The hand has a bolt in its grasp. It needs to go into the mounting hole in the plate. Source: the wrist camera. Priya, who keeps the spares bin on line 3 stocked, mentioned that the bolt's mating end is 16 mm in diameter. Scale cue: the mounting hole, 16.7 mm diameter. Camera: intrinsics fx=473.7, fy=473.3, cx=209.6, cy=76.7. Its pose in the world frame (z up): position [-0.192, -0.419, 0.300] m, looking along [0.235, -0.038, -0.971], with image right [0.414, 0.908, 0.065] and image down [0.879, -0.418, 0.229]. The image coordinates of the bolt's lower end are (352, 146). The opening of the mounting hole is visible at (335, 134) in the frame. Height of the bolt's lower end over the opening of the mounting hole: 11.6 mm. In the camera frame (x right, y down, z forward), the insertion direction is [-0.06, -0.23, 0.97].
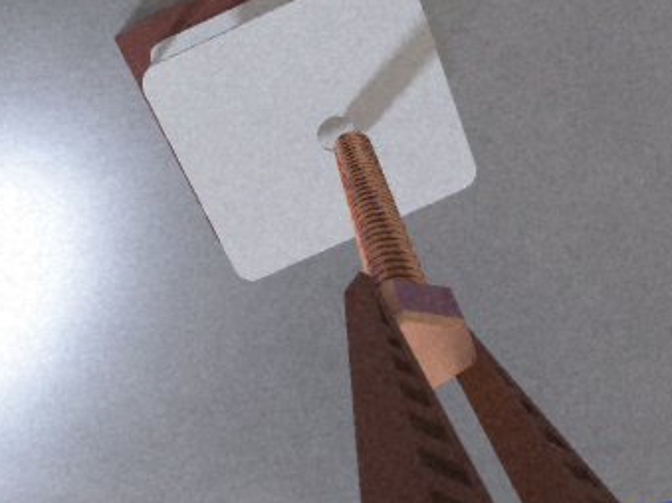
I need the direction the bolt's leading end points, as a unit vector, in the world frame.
[-0.10, 0.22, -0.97]
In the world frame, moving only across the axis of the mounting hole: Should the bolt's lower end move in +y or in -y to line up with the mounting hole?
-y
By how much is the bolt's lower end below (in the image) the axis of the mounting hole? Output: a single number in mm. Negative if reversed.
1.3
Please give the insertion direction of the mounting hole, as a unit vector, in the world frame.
[0.00, 0.00, -1.00]
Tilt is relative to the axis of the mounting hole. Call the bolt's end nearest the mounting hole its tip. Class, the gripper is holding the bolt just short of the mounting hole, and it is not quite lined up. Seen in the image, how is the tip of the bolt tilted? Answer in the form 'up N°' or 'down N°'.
up 11°
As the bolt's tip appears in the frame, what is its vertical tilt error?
Tip tilted up
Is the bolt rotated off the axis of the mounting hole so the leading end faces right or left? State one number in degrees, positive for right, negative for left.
9
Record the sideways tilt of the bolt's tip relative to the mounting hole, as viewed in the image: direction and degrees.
Right, 9°
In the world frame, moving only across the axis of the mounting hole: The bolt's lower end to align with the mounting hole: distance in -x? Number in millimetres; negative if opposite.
2.6
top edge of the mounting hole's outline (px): (336, 116)
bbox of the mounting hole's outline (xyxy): [317, 116, 354, 151]
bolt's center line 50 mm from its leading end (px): (378, 229)
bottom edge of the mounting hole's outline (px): (334, 151)
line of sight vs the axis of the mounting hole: 27°
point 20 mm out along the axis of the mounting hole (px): (351, 151)
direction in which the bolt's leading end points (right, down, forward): [0.10, -0.41, 0.91]
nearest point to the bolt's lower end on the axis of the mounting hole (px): (344, 143)
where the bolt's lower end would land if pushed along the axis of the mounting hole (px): (342, 136)
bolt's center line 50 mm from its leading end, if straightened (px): (408, 204)
